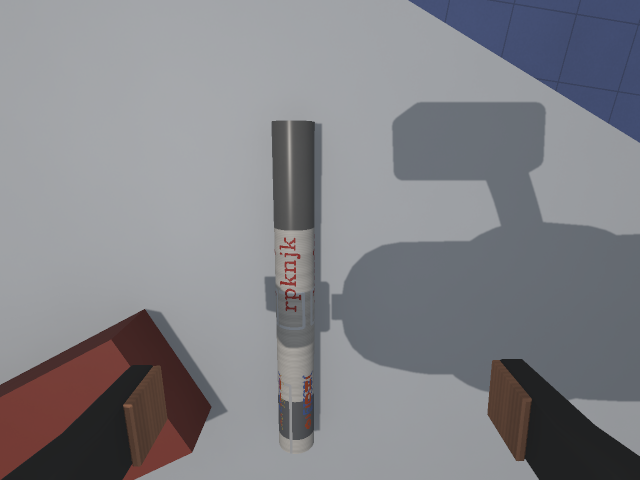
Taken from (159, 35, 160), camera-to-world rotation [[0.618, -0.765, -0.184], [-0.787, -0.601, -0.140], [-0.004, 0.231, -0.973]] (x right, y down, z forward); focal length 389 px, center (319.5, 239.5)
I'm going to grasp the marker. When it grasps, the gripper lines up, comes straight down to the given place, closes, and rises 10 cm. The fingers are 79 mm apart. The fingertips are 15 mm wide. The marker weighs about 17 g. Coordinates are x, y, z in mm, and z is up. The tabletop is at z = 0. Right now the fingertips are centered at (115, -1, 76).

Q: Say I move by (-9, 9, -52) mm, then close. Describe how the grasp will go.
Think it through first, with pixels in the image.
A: Open fingertips: (186, 310) and (397, 306)
Their height above the table: 24 mm
Way in: clear.
Between the pads: nothing. They close 8 mm short of it.
Answer: The fingers miss it, and close on air.
